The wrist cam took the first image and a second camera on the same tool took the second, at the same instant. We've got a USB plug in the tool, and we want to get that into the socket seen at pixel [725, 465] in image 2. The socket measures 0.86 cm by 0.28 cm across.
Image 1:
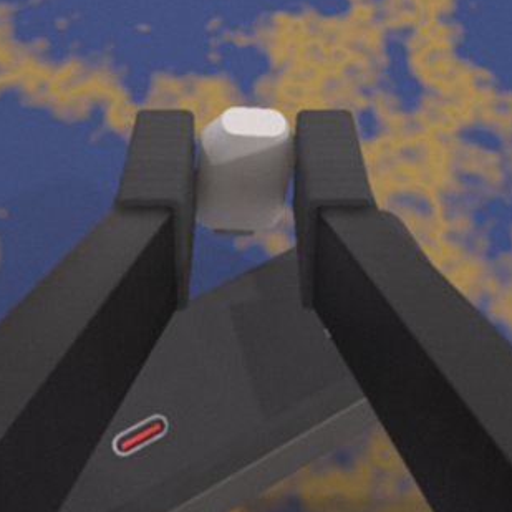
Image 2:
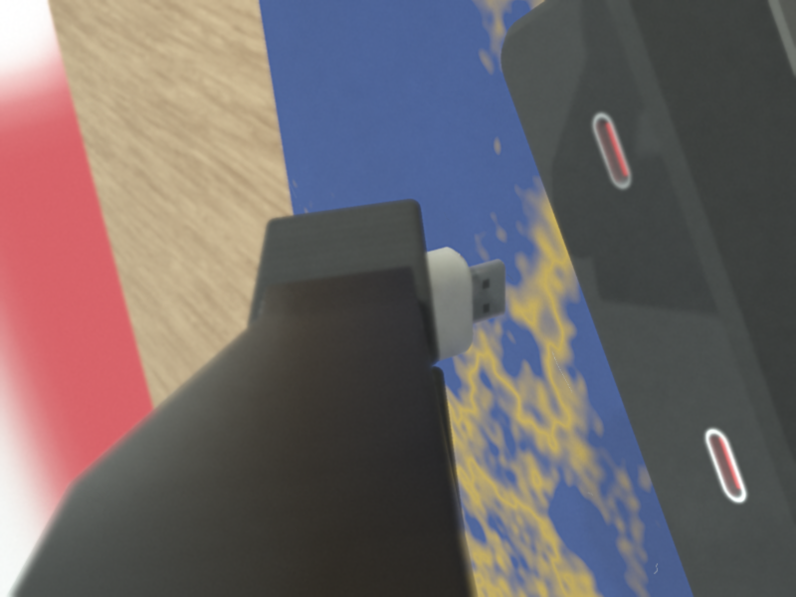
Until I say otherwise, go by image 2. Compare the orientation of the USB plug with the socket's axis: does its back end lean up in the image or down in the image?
up
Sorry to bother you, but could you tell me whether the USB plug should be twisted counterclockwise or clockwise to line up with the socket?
Counterclockwise
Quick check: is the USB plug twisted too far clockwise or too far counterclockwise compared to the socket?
clockwise
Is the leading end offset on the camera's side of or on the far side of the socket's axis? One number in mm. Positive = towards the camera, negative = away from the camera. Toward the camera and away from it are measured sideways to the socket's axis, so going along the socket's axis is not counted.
-16
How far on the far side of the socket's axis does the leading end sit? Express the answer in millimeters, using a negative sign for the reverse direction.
16
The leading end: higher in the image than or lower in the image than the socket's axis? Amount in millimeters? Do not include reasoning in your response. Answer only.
higher, 33 mm
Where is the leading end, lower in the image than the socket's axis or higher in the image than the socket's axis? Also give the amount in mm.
higher, 33 mm
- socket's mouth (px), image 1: [140, 435]
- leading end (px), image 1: [232, 230]
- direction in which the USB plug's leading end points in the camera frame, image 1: [-0.13, 0.55, 0.82]
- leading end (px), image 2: [501, 286]
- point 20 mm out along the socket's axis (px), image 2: [600, 536]
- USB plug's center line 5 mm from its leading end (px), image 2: [470, 295]
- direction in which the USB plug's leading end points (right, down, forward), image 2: [0.87, -0.25, 0.41]
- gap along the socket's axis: 8 mm
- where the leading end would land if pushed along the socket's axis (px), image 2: [546, 268]
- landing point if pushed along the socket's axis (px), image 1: [231, 248]
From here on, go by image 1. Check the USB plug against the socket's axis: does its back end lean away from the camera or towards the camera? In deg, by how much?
away, 2.1 degrees
